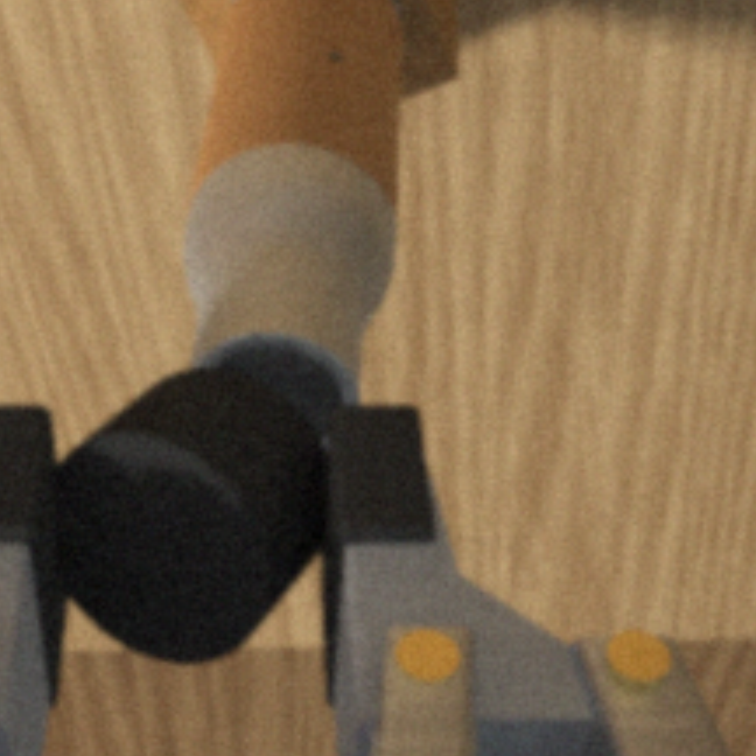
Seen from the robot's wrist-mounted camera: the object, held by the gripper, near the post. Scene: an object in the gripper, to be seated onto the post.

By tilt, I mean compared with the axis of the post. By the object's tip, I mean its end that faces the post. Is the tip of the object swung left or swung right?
It's swung right.

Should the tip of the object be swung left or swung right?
It should be swung left.

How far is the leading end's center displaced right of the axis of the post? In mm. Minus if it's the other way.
-3.3

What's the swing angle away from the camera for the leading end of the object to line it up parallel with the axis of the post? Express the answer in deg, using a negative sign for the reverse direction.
-14

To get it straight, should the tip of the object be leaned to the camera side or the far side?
Lean it 14° to the camera side.

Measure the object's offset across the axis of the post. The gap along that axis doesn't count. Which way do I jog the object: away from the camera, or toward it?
away

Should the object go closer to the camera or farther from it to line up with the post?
Farther
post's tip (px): (272, 402)
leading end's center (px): (229, 476)
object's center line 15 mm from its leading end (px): (152, 551)
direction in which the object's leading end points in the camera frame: [0.43, -0.40, 0.81]

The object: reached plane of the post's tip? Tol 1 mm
no
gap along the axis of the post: 13.0 mm
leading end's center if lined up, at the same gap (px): (261, 494)
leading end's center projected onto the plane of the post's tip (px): (241, 384)
